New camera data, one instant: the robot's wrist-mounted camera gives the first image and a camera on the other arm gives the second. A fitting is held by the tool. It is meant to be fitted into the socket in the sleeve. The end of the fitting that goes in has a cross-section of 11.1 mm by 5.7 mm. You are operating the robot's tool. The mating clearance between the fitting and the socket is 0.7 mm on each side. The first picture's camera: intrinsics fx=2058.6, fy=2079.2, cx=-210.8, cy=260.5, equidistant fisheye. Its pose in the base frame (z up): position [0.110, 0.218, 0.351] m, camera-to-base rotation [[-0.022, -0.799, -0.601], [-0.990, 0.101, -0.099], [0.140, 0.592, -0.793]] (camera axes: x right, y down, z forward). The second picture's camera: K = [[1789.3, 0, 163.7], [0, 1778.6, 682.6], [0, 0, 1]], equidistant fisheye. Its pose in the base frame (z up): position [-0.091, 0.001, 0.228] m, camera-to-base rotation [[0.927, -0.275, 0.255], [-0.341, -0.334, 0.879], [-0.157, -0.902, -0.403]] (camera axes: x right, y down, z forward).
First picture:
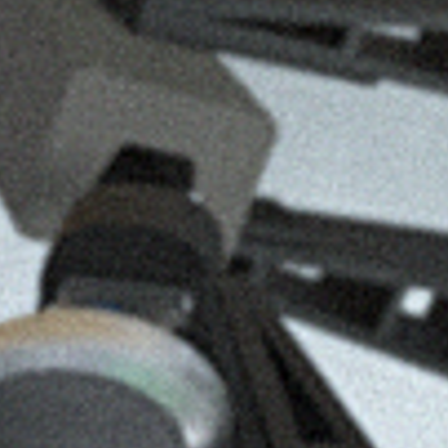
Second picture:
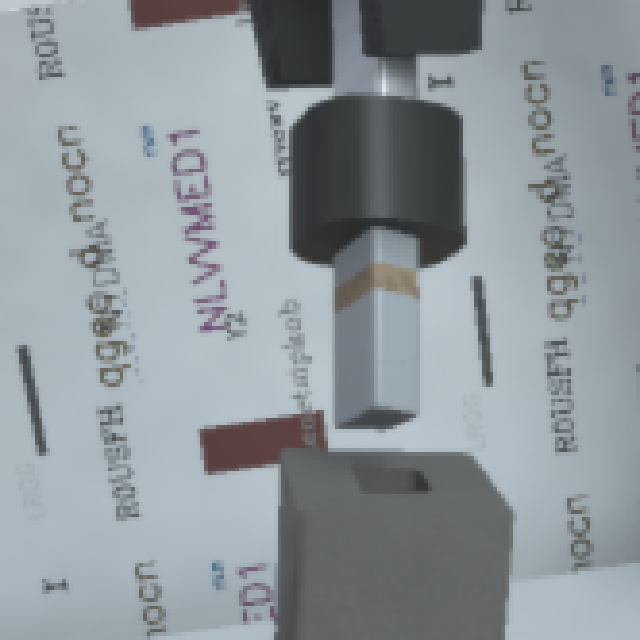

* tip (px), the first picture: [159, 213]
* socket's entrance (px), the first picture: [149, 178]
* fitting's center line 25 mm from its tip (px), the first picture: [132, 287]
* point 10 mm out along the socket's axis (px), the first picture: [176, 216]
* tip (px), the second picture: [379, 420]
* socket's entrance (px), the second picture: [391, 479]
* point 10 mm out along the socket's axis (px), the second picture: [395, 382]
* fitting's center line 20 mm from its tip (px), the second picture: [377, 229]
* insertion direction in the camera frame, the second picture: [-0.01, 0.94, 0.35]
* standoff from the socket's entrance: 6.1 mm
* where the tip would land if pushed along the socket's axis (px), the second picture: [376, 479]
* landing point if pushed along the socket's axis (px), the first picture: [144, 190]

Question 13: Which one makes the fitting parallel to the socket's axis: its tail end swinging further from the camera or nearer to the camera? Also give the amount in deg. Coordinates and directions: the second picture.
24.6° nearer

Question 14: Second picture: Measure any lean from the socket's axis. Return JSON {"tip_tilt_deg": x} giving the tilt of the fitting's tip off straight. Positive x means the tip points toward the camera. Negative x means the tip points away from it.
{"tip_tilt_deg": 24.6}

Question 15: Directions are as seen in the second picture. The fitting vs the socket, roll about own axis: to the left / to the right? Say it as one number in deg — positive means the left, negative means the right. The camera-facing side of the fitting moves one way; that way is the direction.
-16.2

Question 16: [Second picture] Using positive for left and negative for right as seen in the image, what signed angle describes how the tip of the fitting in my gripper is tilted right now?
-2.8°

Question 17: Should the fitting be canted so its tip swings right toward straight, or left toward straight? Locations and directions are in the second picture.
Left
